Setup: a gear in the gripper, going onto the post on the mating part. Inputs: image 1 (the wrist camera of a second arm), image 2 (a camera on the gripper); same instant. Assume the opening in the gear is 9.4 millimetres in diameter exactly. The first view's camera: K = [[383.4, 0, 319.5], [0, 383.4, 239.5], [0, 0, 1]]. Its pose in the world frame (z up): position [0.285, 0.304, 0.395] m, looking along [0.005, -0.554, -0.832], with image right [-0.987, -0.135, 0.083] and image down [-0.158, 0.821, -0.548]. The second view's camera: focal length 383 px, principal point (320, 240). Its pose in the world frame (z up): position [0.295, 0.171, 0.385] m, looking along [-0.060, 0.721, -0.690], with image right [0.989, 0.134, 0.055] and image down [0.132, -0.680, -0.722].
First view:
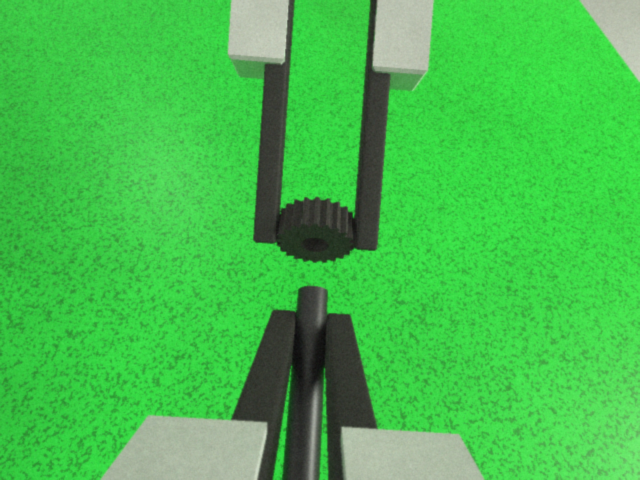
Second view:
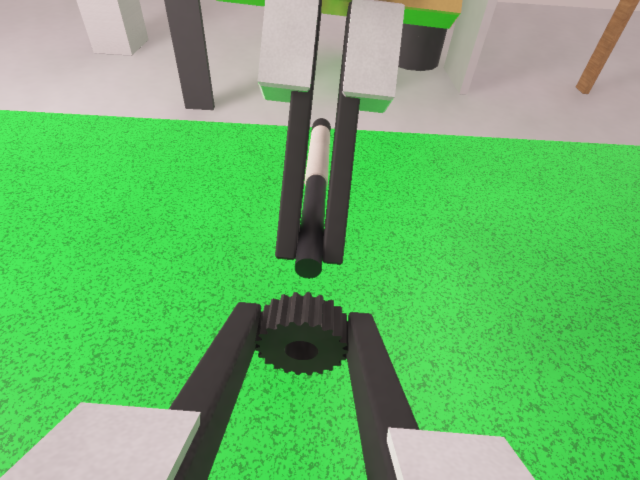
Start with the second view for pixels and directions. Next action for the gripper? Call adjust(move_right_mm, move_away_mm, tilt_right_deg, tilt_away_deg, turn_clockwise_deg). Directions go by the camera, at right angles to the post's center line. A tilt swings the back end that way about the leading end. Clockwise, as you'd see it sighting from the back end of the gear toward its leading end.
adjust(-0.3, -4.6, 0, -2, 0)
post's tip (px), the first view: (313, 291)
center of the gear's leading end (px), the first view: (315, 245)
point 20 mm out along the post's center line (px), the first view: (316, 232)
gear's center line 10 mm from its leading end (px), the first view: (316, 219)
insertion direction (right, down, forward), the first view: [-0.05, 0.88, -0.47]
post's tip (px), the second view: (308, 268)
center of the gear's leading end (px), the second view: (304, 321)
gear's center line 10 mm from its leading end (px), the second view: (301, 350)
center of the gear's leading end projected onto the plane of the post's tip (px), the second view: (308, 278)
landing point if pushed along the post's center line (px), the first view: (311, 296)
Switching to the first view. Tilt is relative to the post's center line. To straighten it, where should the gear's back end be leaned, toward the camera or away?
It should be leaned toward the camera.
